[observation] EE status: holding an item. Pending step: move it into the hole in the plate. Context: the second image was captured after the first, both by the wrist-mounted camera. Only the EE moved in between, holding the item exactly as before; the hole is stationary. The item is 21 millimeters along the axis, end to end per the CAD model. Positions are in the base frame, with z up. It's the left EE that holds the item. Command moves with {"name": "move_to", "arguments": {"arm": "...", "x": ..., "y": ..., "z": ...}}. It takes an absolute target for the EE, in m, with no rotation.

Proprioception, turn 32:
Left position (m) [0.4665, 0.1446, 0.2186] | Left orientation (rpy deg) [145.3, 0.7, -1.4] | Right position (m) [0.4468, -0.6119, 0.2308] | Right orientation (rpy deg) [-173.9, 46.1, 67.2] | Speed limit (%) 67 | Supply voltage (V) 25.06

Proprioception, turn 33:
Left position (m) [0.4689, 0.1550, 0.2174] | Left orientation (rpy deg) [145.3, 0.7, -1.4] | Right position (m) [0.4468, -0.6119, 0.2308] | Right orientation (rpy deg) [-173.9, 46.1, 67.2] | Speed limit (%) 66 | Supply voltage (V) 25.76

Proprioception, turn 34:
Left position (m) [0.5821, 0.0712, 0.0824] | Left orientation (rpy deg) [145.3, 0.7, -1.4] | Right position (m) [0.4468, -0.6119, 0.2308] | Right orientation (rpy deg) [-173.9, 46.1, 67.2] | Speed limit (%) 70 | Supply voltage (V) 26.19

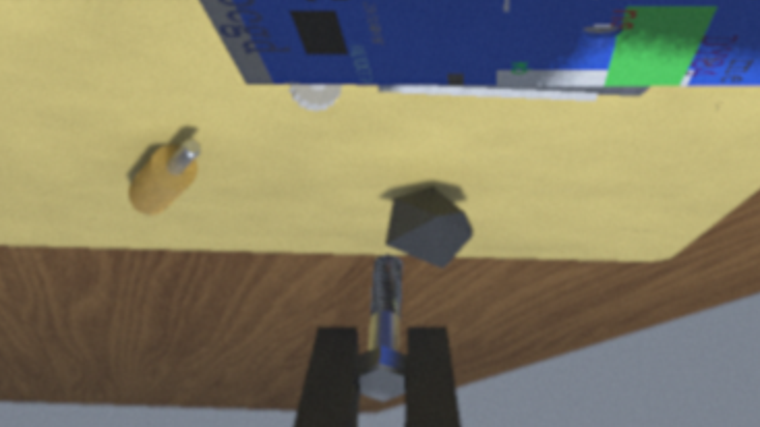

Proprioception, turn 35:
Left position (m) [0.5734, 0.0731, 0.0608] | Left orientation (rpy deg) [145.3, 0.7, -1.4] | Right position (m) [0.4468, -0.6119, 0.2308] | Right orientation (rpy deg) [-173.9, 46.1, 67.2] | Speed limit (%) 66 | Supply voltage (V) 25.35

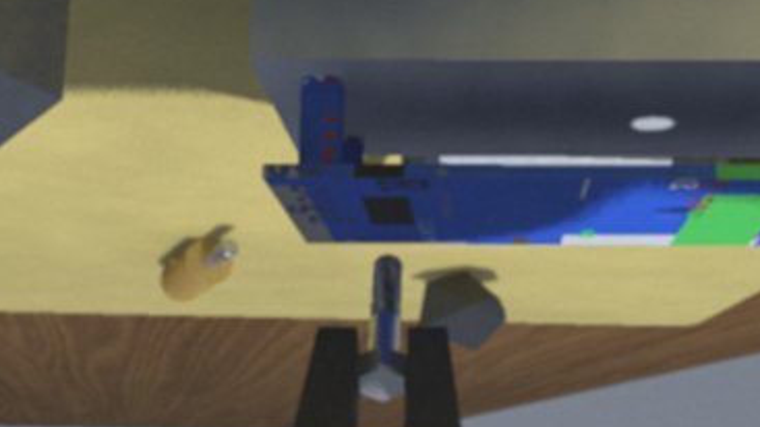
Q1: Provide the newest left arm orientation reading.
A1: [145.3, 0.7, -1.4]
